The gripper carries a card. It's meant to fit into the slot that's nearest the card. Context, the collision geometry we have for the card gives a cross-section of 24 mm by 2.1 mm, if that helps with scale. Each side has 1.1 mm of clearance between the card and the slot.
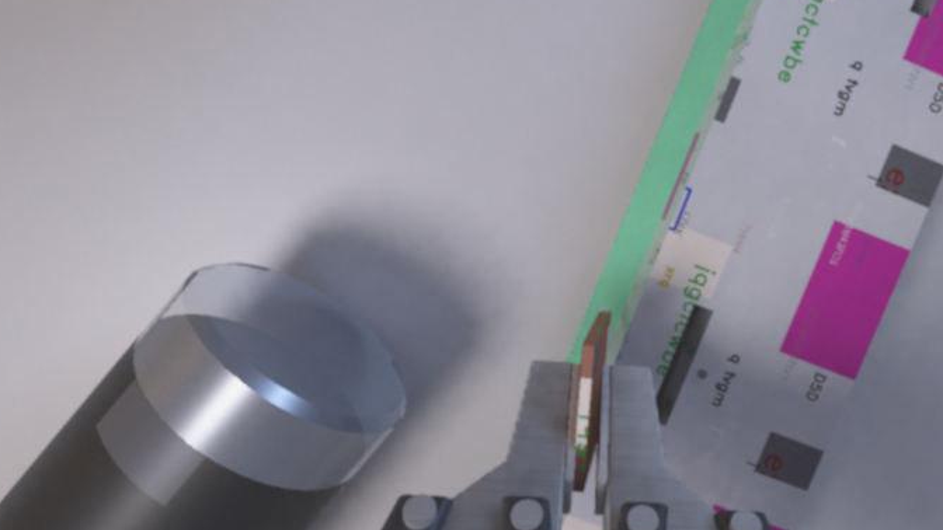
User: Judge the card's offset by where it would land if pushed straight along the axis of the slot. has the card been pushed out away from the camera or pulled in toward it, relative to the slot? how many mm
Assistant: pulled in toward the camera, 4 mm
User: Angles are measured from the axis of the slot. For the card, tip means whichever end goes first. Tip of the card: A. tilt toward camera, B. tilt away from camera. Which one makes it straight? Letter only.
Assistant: A
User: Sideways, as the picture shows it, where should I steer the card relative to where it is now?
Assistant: Further right
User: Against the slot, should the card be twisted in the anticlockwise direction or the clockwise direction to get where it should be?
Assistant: clockwise
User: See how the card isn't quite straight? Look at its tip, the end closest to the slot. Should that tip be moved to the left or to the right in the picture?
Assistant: Left
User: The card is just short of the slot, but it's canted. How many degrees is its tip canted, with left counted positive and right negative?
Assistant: -6°
